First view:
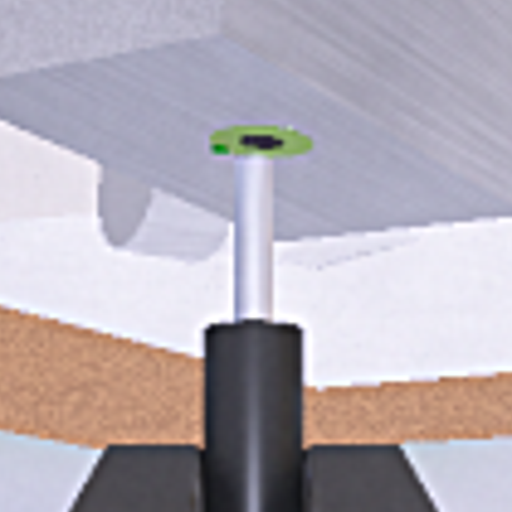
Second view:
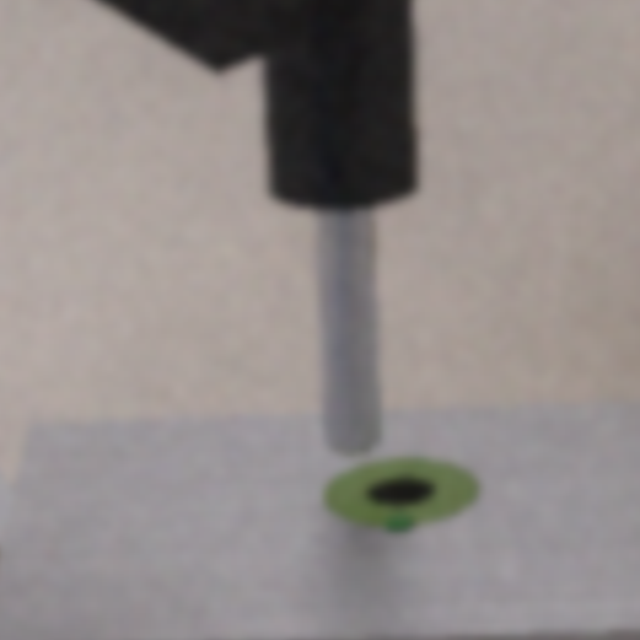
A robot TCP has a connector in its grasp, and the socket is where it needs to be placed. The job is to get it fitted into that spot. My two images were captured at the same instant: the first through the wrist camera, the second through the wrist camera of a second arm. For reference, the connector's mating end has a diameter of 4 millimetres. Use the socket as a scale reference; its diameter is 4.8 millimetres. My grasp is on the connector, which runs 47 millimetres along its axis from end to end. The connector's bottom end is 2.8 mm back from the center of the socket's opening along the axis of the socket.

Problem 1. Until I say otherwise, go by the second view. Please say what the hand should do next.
Swing the connector's tail end 3 deg nearer to the camera, pivoting on its leading end. Shift the connector 3 mm to the right and 1 mm nearer to the camera. Then guide it straight in.
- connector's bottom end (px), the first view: (253, 157)
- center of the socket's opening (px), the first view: (261, 141)
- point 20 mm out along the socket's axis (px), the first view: (250, 330)
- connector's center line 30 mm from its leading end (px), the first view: (253, 452)
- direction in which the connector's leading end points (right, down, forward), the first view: [0.00, -0.97, 0.26]
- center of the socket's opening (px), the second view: (401, 492)
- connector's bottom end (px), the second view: (352, 448)
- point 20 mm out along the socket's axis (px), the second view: (387, 210)
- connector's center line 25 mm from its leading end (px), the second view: (339, 81)
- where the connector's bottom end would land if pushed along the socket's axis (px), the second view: (355, 485)
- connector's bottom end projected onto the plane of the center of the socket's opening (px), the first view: (255, 131)
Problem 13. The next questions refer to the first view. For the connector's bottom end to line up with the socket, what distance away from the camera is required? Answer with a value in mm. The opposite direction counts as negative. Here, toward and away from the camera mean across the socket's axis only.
3
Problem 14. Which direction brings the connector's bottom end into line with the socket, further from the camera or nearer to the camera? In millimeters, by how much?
further, 3 mm
